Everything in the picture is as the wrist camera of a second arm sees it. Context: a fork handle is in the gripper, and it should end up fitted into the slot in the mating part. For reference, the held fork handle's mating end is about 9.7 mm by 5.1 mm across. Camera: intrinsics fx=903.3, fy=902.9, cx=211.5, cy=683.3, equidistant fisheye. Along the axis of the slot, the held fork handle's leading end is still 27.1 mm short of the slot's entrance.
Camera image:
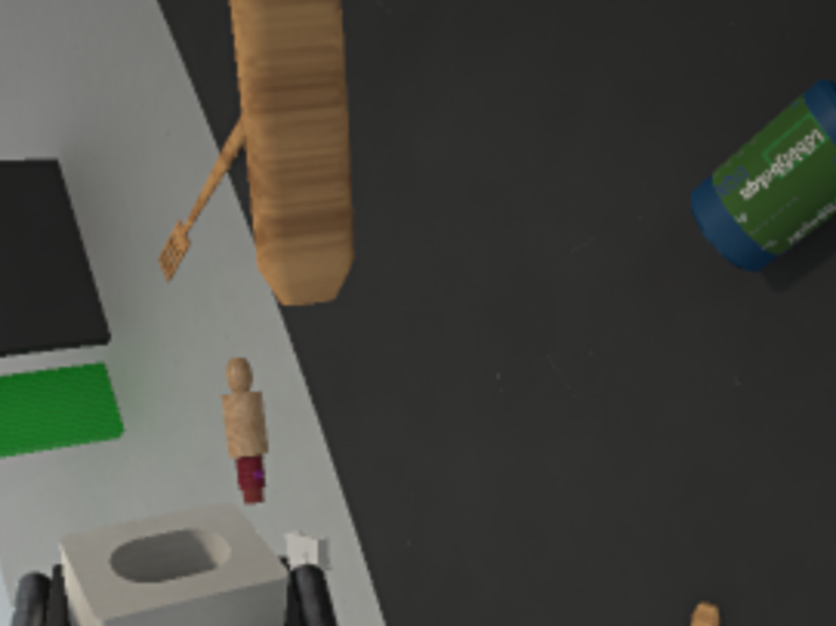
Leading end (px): (308, 297)
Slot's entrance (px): (170, 555)
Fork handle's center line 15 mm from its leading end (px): (298, 156)
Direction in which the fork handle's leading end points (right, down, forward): [0.11, 0.67, 0.73]
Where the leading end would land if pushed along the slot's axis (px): (295, 522)
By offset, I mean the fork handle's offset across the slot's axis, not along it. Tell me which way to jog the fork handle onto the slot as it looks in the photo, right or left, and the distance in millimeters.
Left, 14 millimeters
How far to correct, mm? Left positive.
14 mm
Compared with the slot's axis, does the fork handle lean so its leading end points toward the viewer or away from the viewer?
Away
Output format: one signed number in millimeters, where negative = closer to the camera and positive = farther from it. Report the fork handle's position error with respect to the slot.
7
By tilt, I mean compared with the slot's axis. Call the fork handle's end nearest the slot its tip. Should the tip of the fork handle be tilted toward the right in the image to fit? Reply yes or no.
no
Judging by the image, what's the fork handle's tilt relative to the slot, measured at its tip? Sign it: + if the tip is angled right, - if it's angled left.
6°
